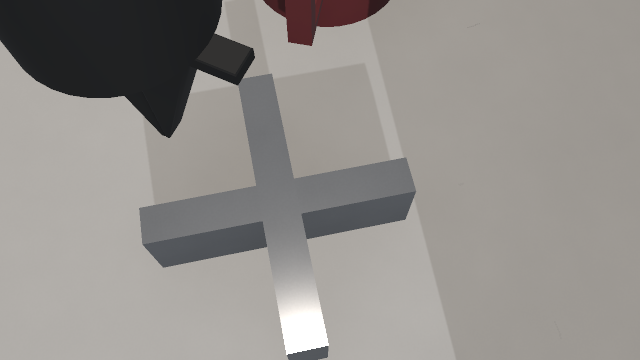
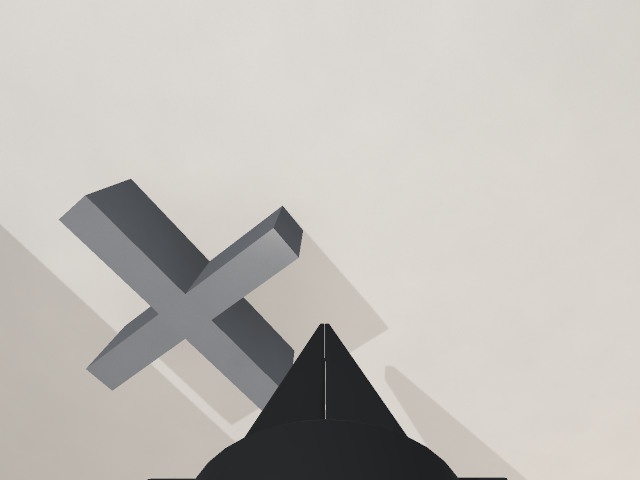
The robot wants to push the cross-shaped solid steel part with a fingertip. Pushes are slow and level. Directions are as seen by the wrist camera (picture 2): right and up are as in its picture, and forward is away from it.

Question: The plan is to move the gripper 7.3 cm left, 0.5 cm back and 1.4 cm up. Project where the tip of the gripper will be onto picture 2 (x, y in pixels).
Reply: (162, 304)

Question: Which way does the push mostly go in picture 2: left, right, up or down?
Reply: left

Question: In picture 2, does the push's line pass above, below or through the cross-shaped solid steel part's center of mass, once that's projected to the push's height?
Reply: Through it

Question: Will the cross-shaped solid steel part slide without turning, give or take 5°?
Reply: Yes.

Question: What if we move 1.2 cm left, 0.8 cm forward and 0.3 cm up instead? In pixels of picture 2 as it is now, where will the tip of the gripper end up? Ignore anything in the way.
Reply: (299, 321)

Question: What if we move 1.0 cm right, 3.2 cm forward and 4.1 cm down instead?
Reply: (342, 390)

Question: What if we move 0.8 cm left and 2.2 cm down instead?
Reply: (307, 380)

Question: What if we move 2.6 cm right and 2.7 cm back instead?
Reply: (393, 350)

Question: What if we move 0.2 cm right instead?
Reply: (329, 332)

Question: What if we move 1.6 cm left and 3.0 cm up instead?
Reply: (289, 265)
